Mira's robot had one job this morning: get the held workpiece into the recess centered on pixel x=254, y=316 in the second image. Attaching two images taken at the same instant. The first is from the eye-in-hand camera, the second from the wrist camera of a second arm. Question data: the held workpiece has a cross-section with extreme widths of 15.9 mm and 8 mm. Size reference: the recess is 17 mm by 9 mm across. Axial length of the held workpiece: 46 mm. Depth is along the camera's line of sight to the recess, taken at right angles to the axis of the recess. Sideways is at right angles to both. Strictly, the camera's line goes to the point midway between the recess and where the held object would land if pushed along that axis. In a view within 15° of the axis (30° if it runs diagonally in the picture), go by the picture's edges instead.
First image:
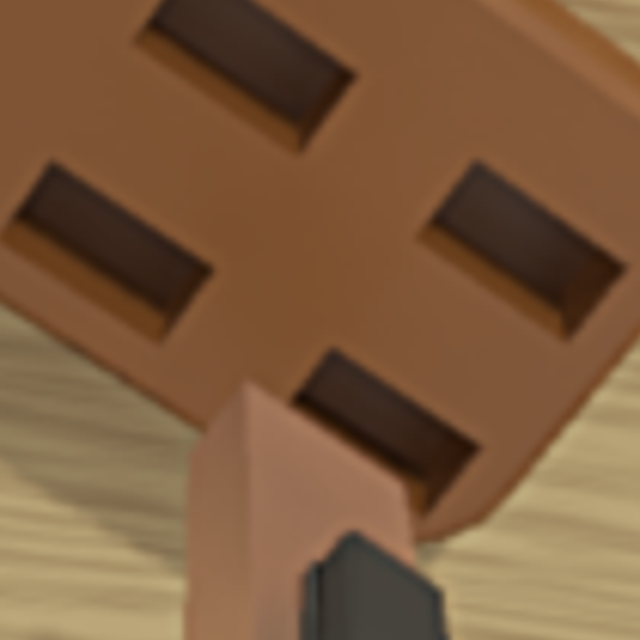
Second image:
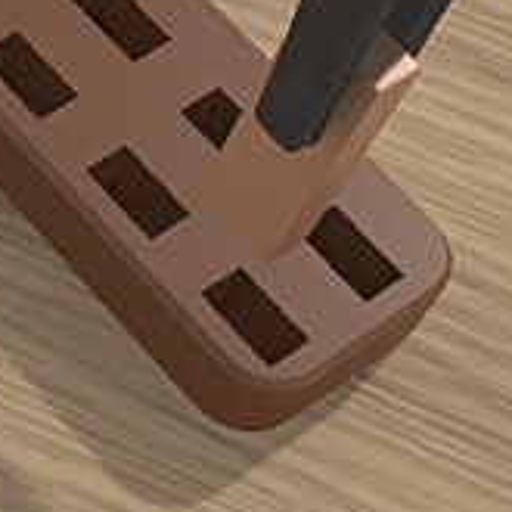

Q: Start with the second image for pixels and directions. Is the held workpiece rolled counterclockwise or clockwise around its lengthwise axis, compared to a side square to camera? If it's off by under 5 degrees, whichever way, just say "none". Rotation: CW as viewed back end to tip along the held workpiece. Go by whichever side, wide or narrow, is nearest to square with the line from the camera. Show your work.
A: Across its tip, its midline runs from (217, 180) to (283, 255)
Square to the camera, that would run from (204, 192) to (295, 242)
So it's rolled about 23° clockwise
Answer: Clockwise

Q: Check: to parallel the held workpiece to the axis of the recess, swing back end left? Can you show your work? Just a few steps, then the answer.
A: Tip at (250, 217)
10 mm back along its center line: (271, 182)
If it were straight, that would be at (268, 181)
The difference has a component of 3.2 px right
At about 6.77 px/mm, that's 3.2 / 6.77 = 0.5 mm
Its back end leans asin(0.5 / 10) = 3° that way, so its tip points left
Answer: Yes

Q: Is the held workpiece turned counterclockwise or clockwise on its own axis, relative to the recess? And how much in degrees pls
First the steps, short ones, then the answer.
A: Across its tip, its midline runs from (217, 180) to (283, 255)
Matched to the recess, that would run from (216, 180) to (284, 254)
So it's rolled about 2° clockwise
Answer: Clockwise, 2 degrees

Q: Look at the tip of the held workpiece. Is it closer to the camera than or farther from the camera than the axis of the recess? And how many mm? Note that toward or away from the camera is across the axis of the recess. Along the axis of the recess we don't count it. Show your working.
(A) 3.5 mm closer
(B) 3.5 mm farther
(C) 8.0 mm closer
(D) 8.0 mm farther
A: The second image: tip at (250, 217), recess at (254, 316)
The first image: tip at (296, 467), recess at (379, 434)
Let g be the gap along the axis, d the offset away from the second image's camera, and s the offset to the right in the second image
s ≈ -8.0 mm
In the second image it looks 13.1 mm out along the axis: 0.56 g + 0.83 d + 0.02 s = 13.1
In the first image it looks 2.5 mm out along the axis: 0.4 g - 0.89 d + 0.22 s = 2.5
Solving: g = 18.5 mm, d = 3.5 mm
Answer: B
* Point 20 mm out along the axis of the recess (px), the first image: (382, 532)
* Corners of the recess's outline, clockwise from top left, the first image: (331, 345), (484, 447), (424, 520), (272, 421)
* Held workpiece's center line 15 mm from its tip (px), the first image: (302, 550)
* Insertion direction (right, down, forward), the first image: [-0.03, -0.44, 0.90]
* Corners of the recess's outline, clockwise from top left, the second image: (199, 293), (240, 266), (310, 340), (269, 368)
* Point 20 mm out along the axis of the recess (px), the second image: (291, 252)
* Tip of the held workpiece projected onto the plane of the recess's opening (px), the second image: (218, 278)
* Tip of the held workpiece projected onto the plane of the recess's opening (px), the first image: (299, 381)
